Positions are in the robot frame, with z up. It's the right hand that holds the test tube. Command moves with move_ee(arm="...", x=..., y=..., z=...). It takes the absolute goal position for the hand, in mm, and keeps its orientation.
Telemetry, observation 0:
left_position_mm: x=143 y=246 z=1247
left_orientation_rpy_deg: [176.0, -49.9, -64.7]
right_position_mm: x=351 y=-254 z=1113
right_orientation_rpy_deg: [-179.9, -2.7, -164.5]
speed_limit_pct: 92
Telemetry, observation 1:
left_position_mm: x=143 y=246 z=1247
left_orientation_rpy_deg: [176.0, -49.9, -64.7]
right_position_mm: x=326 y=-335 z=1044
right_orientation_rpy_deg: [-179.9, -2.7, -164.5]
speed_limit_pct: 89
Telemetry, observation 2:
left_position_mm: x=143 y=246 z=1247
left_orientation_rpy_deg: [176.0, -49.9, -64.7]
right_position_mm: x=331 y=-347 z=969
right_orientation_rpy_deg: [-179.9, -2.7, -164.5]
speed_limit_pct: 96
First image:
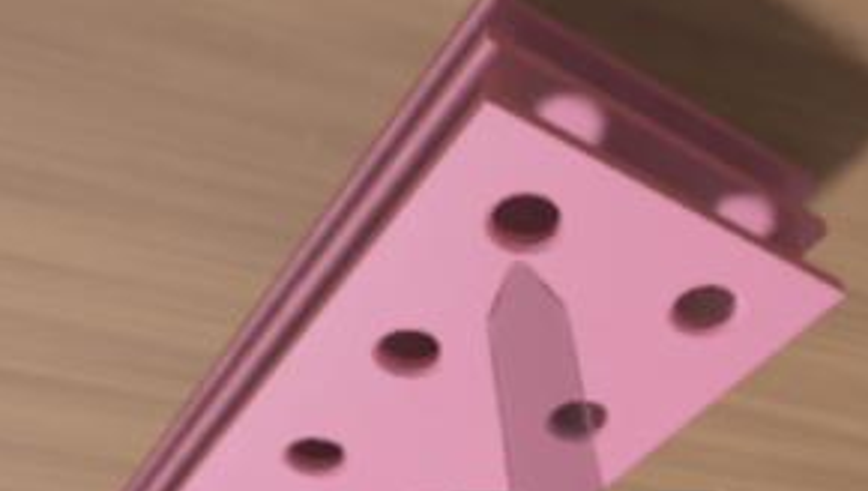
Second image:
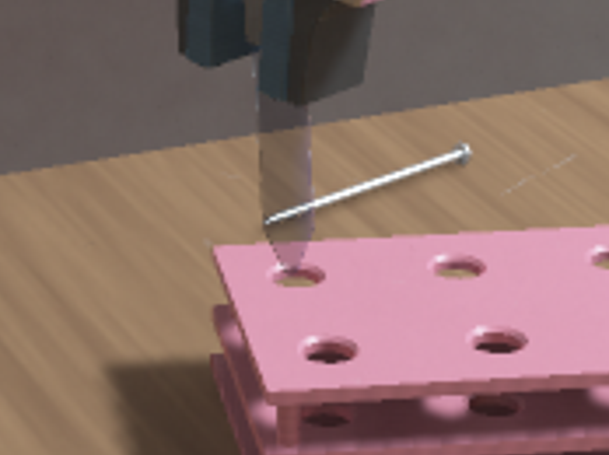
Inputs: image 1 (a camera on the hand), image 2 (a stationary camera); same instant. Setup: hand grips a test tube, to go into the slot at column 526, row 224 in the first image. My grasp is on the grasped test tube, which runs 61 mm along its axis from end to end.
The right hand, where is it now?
x=331 y=-347 z=969
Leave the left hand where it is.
move_ee(arm="left", x=143, y=246, z=1247)
